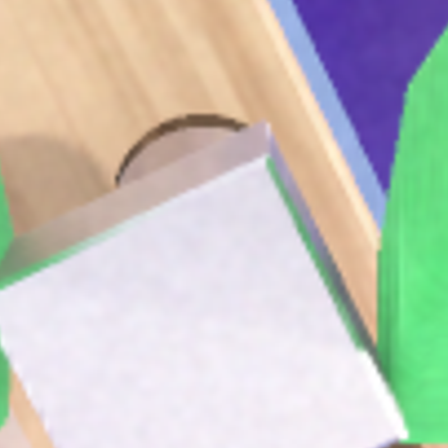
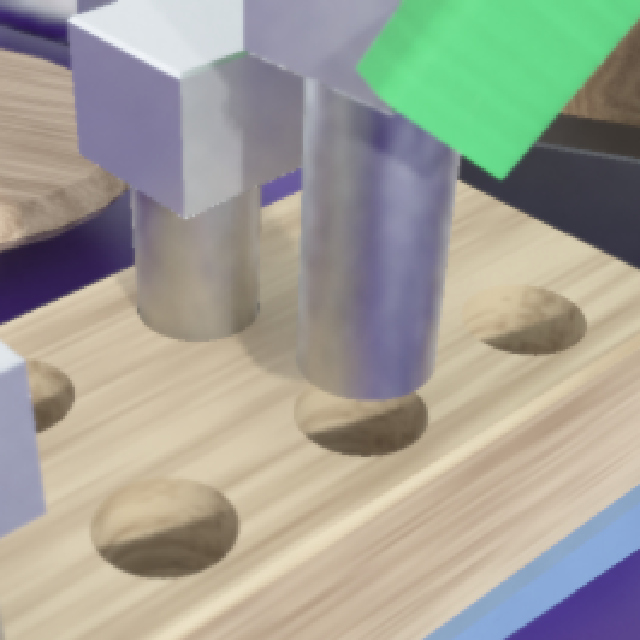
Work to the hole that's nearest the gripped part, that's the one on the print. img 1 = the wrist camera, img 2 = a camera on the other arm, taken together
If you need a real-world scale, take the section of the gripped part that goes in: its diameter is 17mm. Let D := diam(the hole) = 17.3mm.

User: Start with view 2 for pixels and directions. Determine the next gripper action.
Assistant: It's lined up and straight, so push it straight in.
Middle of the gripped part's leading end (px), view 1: (204,217)
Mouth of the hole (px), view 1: (203,202)
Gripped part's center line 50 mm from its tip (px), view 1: (194,349)
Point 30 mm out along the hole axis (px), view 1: (210,265)
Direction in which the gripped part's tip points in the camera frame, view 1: [-0.03, -0.21, 0.98]
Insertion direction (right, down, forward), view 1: [-0.06, -0.21, 0.98]
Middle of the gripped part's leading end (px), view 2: (365,360)
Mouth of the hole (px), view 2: (360,412)
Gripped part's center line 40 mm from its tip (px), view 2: (390,27)
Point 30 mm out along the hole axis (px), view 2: (380,197)
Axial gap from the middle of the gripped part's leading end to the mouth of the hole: 8.1 mm
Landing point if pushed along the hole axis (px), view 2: (360,413)
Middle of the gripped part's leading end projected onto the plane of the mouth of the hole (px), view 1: (203,202)
